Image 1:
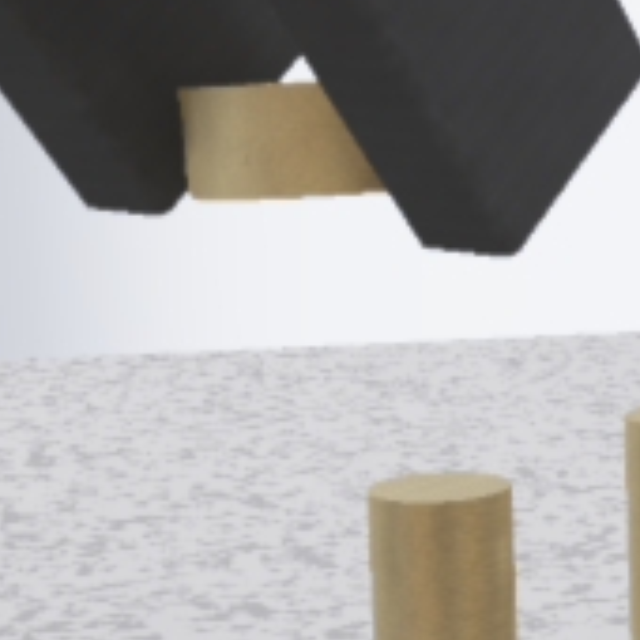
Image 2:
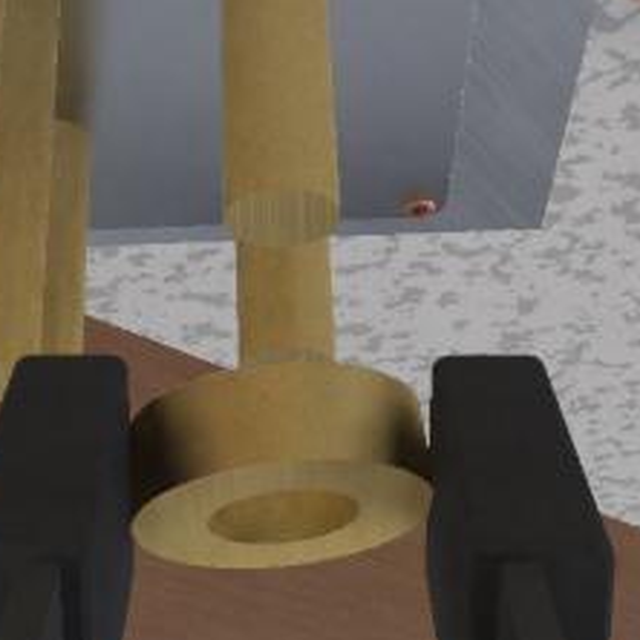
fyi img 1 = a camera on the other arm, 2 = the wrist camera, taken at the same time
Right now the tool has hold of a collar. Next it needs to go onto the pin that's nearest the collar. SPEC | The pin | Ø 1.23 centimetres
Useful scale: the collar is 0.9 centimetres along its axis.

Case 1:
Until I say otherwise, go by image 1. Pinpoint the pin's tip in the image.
[439, 486]
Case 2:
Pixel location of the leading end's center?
[360, 187]
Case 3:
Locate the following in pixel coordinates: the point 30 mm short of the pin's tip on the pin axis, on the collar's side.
[426, 140]
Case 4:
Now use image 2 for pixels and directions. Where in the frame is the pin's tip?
[282, 218]
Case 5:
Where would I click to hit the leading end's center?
[274, 423]
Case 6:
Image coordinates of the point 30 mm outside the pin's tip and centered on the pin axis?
[293, 495]
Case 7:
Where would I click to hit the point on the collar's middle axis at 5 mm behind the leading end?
[279, 476]
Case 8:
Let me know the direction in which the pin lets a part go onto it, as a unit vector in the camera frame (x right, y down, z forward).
[-0.03, -0.83, 0.56]
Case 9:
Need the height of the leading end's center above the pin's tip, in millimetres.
27 mm
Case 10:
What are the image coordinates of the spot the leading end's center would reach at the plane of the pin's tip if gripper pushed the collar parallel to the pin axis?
[265, 168]
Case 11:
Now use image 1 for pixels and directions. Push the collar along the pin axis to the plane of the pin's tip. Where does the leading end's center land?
[374, 511]
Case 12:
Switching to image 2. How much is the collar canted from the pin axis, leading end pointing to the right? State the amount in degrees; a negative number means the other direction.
-4
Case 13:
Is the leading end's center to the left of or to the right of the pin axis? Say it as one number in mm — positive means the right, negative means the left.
-1
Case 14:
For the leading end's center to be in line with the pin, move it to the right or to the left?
right
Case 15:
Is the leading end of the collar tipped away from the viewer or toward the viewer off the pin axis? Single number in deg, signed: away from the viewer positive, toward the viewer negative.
0
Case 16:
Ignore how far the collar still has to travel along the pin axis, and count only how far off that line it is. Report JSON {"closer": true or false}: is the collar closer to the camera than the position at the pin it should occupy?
{"closer": true}
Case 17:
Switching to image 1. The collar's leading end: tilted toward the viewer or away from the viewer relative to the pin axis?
toward
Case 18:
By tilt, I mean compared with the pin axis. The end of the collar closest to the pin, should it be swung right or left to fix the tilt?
It should be swung left.
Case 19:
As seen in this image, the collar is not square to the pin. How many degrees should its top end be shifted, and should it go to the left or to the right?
3 degrees, to the right
